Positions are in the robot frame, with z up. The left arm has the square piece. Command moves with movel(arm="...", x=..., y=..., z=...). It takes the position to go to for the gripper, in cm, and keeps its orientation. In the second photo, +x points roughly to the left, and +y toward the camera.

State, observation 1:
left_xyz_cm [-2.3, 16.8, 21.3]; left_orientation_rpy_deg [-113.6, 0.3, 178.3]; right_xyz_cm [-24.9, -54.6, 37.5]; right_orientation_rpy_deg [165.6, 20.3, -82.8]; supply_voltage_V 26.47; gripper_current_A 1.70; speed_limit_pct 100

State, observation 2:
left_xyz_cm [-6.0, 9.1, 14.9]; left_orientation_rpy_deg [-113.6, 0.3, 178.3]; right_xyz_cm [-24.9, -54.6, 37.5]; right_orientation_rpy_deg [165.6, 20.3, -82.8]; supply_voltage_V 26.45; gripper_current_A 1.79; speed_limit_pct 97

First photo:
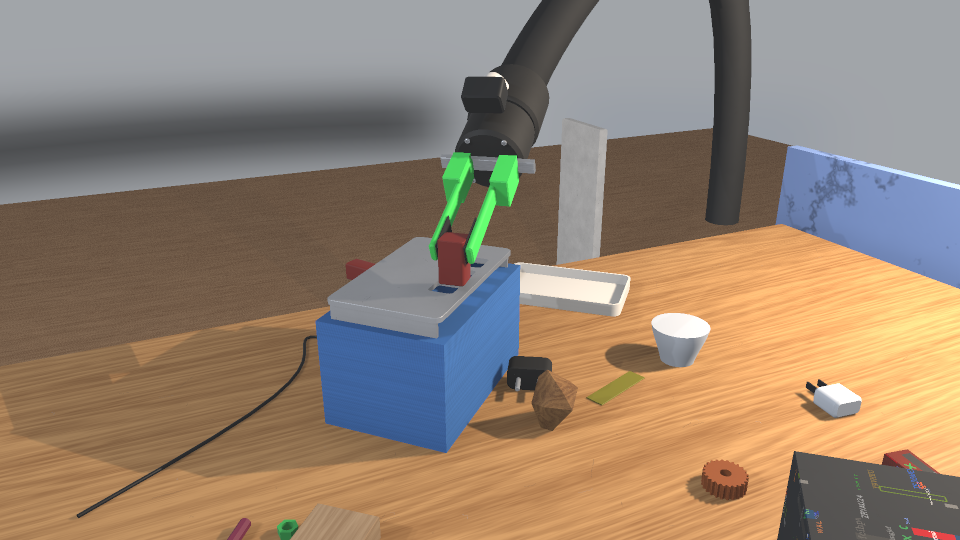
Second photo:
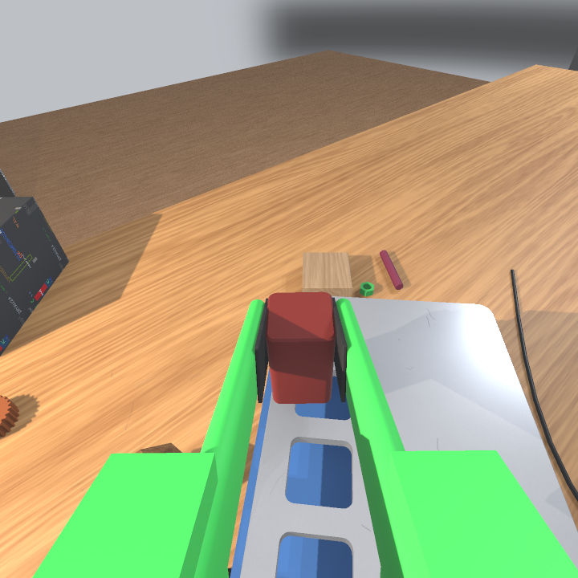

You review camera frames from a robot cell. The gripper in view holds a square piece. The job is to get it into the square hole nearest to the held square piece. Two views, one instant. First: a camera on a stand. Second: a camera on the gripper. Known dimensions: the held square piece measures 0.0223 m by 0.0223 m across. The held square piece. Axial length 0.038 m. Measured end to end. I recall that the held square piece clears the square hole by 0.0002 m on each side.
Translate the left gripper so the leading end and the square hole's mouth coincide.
movel(arm="left", x=-6.9, y=9.3, z=14.1)
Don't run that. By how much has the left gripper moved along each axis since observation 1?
[-3.7, -7.7, -6.4]
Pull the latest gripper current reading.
1.79 A
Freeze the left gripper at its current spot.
movel(arm="left", x=-6.0, y=9.1, z=14.9)
